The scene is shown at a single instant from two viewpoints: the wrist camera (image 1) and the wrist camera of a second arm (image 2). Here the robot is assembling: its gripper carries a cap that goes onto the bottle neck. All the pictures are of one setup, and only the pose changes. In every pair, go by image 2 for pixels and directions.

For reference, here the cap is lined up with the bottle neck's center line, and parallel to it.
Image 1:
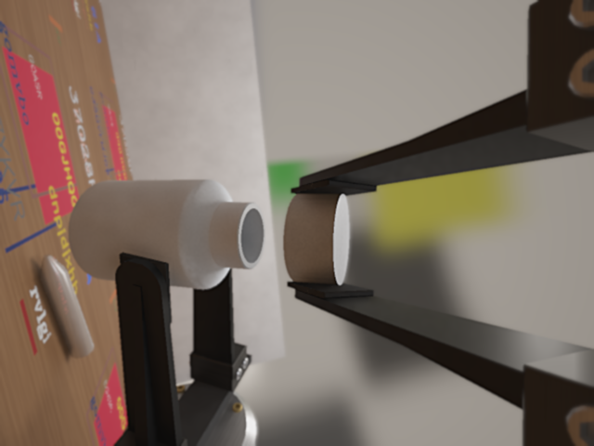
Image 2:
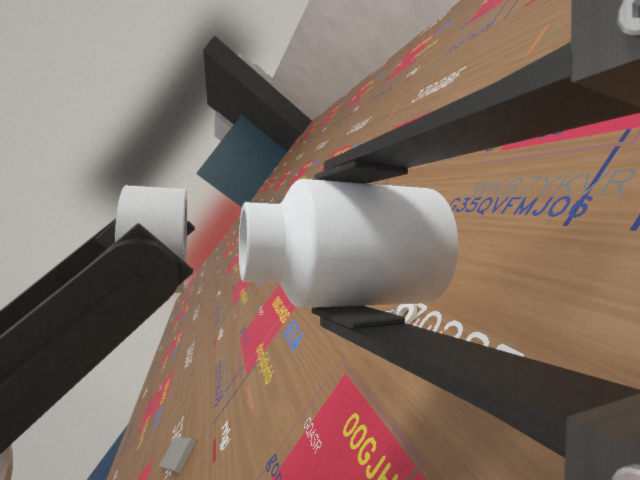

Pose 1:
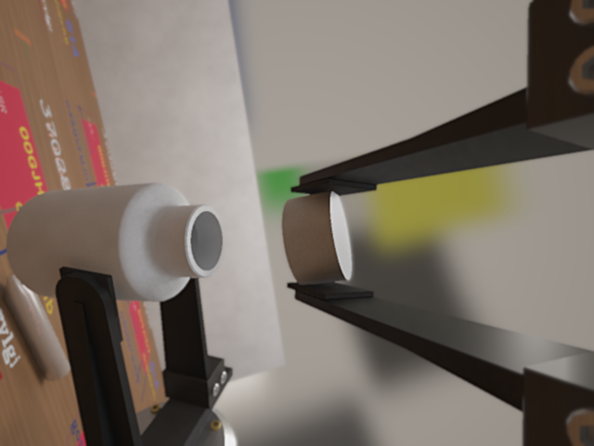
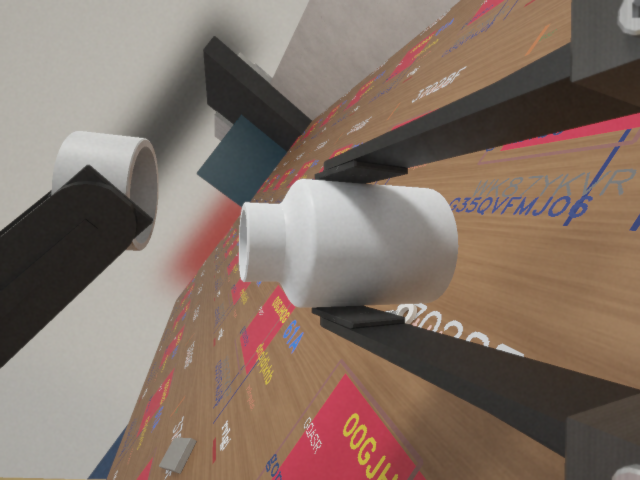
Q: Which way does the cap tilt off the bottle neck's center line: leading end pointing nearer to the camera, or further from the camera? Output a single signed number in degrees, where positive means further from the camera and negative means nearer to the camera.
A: -8
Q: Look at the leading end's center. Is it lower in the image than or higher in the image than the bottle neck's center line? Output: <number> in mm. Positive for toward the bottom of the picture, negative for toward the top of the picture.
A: -12
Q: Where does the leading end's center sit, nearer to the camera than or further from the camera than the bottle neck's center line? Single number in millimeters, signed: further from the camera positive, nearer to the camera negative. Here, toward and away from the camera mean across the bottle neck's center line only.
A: -5

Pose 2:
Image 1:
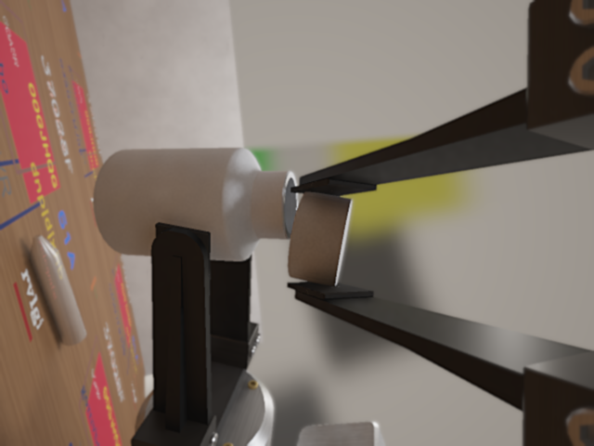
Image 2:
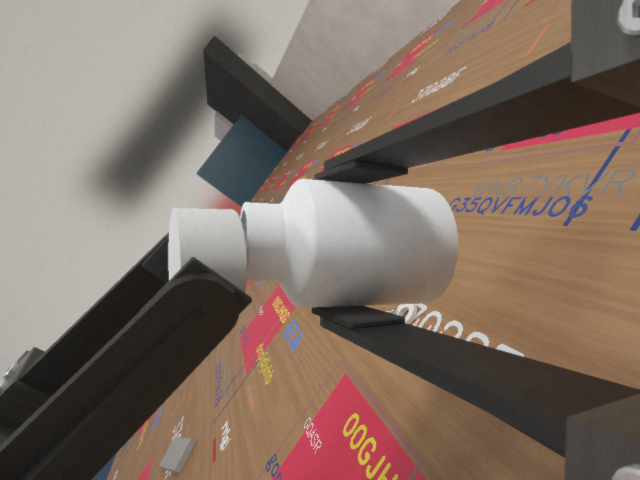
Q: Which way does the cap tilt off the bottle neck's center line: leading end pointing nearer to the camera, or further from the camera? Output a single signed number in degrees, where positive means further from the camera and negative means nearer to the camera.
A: 9
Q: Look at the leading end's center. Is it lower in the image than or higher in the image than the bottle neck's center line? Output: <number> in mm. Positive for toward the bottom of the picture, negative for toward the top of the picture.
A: 6
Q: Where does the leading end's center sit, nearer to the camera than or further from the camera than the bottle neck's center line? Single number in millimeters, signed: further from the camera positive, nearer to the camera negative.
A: -8

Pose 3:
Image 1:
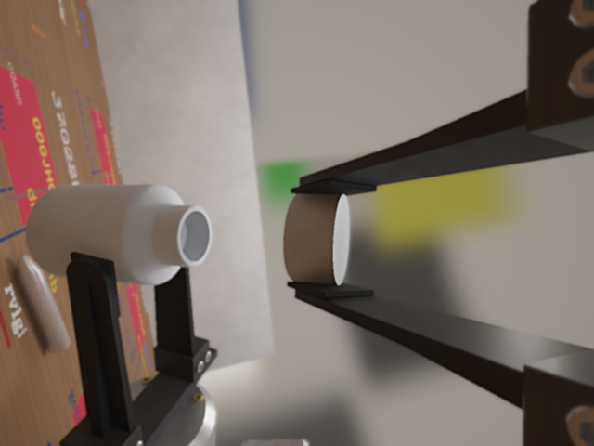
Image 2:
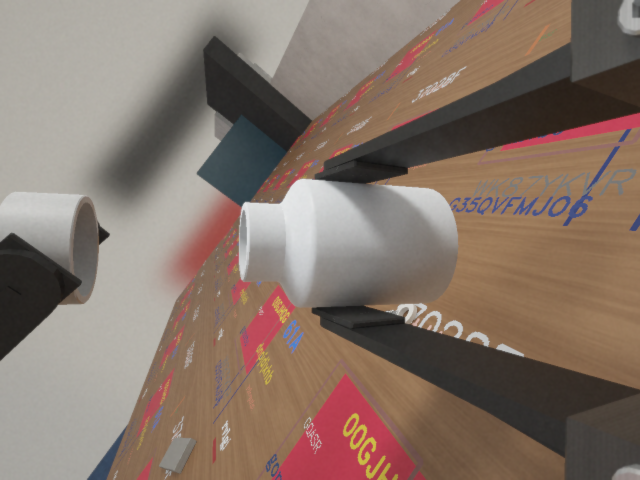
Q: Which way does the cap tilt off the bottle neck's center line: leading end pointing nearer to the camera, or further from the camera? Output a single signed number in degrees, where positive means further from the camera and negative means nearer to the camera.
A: 1
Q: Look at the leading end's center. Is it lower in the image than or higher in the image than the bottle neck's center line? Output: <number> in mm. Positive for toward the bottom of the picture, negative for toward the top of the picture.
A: 3
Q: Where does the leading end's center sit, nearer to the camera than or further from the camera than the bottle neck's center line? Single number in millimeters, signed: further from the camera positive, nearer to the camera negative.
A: 2

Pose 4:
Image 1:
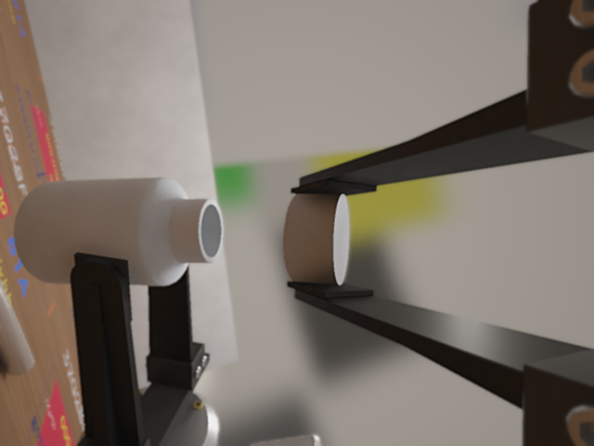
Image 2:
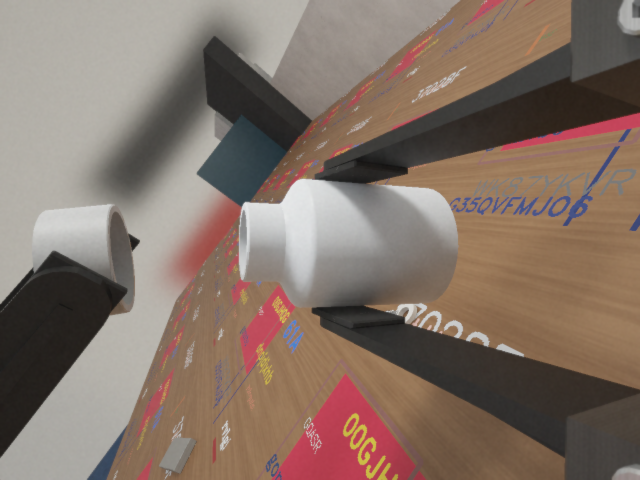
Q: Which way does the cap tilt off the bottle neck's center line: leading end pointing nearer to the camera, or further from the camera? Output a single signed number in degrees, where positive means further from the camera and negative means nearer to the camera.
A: -1
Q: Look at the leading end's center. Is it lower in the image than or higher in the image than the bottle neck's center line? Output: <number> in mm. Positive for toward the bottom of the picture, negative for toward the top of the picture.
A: 5
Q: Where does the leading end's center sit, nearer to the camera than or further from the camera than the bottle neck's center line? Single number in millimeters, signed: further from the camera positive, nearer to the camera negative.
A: -1
